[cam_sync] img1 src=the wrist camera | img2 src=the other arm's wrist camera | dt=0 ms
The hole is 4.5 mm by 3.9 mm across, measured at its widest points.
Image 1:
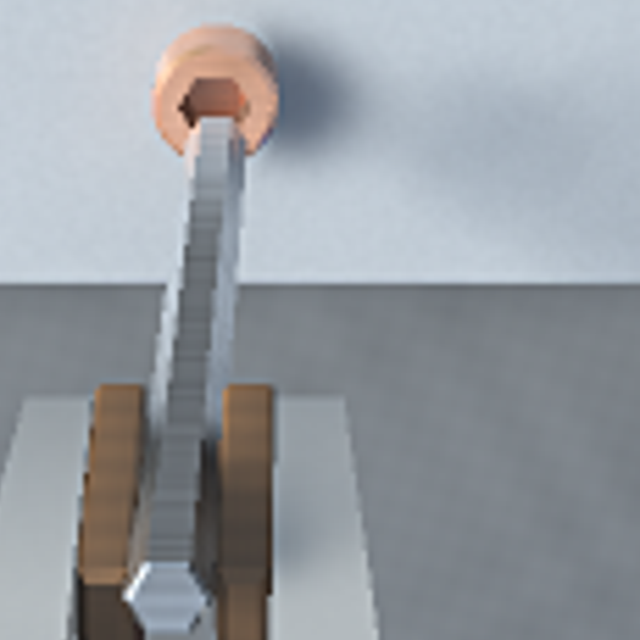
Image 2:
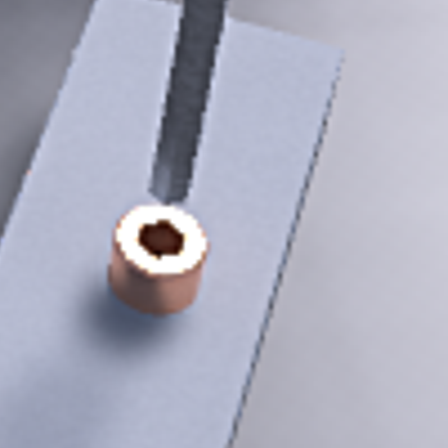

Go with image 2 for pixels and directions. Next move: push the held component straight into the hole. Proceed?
Yes. It's lined up and straight, so guide it straight in.
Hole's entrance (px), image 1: (215, 107)
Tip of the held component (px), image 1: (216, 140)
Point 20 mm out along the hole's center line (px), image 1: (204, 212)
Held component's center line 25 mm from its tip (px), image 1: (201, 284)
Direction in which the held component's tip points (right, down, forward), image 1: [0.00, -0.19, 0.98]
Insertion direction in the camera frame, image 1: [0.00, -0.19, 0.98]
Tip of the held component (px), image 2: (169, 191)
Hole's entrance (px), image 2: (161, 239)
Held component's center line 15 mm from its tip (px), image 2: (193, 66)
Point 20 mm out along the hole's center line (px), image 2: (192, 78)
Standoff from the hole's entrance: 7 mm
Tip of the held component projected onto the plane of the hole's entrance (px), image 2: (160, 241)
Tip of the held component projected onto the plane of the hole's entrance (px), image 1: (219, 108)
